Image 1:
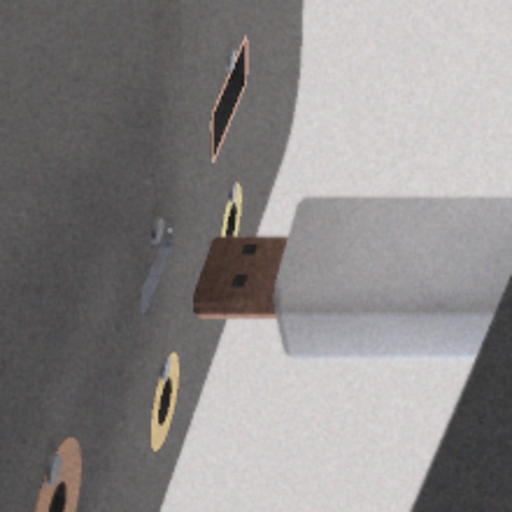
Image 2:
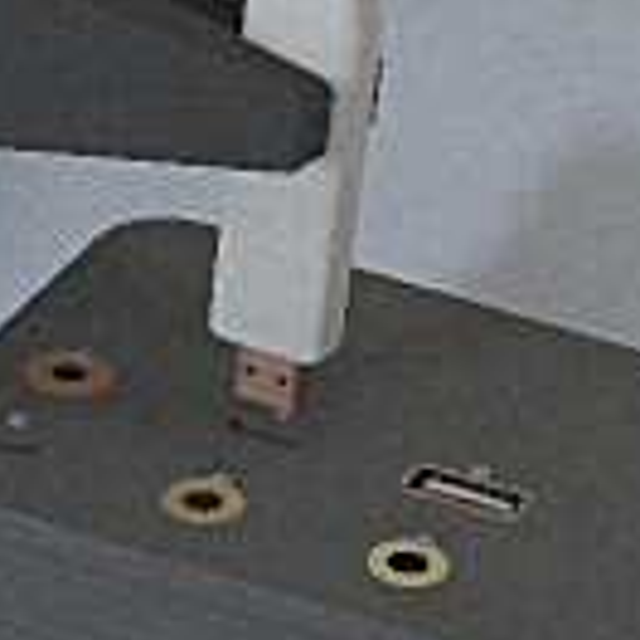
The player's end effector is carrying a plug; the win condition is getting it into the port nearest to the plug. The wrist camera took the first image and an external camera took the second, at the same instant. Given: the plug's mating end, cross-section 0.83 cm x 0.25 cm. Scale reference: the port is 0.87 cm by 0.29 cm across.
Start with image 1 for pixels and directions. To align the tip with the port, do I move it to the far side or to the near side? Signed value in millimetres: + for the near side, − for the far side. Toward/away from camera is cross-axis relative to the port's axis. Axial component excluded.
0

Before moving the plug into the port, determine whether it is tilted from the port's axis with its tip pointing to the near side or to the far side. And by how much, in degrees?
6° to the far side

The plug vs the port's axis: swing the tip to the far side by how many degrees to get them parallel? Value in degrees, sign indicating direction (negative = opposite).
-6

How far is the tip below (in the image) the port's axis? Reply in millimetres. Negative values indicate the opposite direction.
0

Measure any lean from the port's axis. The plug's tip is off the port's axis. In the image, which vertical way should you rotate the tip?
Up

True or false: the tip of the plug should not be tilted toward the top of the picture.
False

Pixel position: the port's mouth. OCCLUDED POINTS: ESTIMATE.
[157, 269]

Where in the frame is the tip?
[205, 276]

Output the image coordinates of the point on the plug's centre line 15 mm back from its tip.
[394, 276]

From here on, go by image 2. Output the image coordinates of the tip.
[266, 401]

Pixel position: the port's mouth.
[266, 432]

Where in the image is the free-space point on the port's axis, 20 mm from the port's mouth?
[269, 264]

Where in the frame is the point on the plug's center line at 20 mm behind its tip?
[289, 222]

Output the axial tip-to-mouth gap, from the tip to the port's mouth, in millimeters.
4

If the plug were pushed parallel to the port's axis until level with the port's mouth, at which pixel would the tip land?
[266, 432]

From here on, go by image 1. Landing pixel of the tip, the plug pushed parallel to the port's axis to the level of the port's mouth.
[157, 269]
